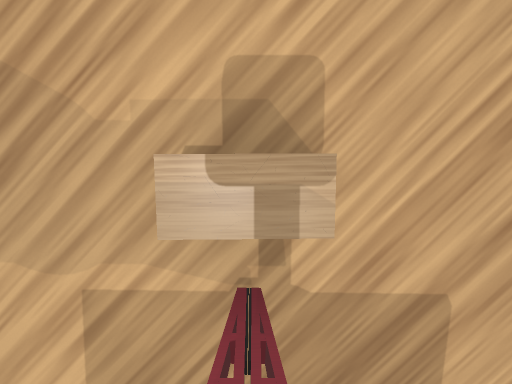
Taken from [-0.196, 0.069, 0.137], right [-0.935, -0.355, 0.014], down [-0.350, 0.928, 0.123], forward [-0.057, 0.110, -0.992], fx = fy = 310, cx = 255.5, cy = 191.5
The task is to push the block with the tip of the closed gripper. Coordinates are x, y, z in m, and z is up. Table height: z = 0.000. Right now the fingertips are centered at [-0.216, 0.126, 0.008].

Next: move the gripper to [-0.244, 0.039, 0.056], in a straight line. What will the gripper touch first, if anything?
The block
